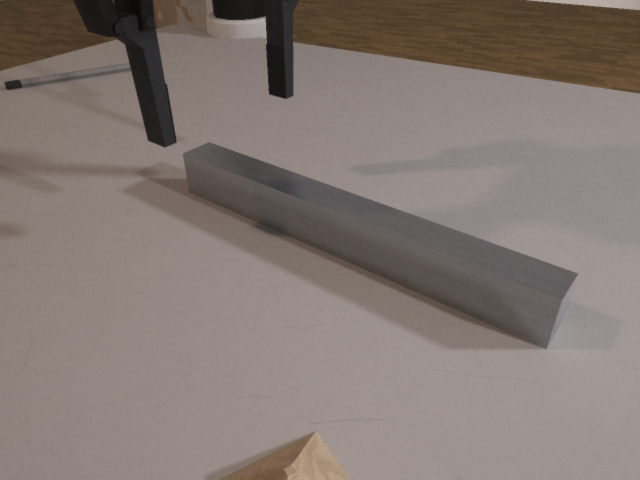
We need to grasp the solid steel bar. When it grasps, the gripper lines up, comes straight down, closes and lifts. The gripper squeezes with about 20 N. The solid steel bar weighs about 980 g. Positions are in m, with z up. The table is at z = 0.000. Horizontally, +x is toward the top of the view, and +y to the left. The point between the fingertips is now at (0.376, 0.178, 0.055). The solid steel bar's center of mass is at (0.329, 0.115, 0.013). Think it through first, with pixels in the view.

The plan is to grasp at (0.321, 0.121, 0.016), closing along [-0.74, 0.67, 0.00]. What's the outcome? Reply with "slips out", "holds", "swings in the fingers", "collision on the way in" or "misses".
Open fingertips: (273, 265) and (379, 200)
Their height above the table: 0.016 m
Way in: clear.
The fingers overlap it by 0.011 m from their tips.
Width at the pads: 0.021 m
Once gripped, the pads press on it head-on.
Weight: about 980 g
Center of mass: (343, 224), 0.001 m horizontally from the middle of where it's gripped
The pads can hold that.
Answer: holds
